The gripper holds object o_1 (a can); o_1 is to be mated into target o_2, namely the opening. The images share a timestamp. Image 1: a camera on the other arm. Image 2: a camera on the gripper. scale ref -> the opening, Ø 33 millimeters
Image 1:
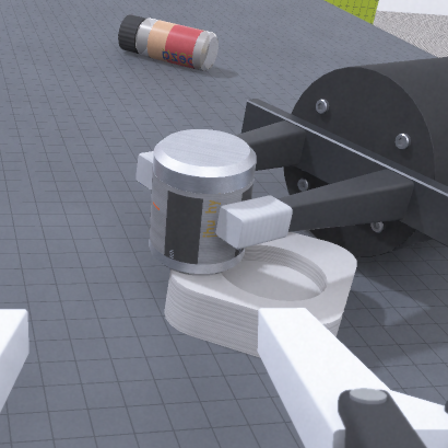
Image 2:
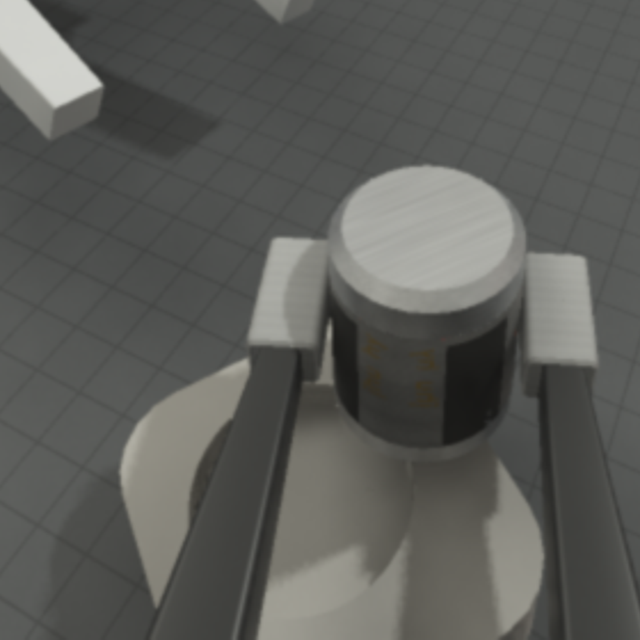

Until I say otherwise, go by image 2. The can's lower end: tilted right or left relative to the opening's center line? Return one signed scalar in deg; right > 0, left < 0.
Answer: 0
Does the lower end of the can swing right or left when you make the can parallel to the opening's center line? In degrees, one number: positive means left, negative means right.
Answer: 0
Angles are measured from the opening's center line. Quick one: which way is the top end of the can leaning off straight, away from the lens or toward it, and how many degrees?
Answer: Away from the lens, 6°
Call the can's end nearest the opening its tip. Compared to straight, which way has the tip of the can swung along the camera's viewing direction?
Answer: Toward the camera
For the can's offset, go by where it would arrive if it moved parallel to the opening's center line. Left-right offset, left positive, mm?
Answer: -18.7 mm
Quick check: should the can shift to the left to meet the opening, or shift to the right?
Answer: It should shift to the left.
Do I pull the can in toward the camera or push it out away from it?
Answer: Pull it in toward the camera, 14.2 mm.
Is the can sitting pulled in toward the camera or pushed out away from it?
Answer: Pushed out away from the camera, 14.2 mm.
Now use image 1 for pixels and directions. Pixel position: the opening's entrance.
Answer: (272, 271)
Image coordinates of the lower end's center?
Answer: (196, 252)
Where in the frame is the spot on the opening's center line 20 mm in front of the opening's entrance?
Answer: (285, 211)
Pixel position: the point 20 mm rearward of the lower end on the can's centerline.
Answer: (201, 194)
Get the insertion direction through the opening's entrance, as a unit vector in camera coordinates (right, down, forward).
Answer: [-0.10, 0.86, 0.49]
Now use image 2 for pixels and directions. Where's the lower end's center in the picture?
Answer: (422, 385)
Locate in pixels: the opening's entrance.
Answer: (303, 488)
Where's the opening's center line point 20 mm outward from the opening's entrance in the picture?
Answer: (296, 412)
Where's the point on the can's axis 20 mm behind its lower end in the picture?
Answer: (425, 296)
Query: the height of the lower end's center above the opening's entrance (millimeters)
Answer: 1.4
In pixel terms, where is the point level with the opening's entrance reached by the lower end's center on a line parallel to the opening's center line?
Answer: (422, 390)
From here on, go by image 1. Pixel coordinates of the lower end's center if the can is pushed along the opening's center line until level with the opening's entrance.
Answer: (195, 256)
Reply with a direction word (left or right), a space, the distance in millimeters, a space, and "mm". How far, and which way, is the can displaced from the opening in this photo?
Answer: left 23.4 mm
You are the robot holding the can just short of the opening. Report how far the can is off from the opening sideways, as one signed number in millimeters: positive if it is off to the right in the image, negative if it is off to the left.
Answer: -23.4 mm
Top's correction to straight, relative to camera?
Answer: 5° away from the camera.
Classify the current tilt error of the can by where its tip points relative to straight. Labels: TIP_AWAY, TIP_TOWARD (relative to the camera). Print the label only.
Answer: TIP_AWAY
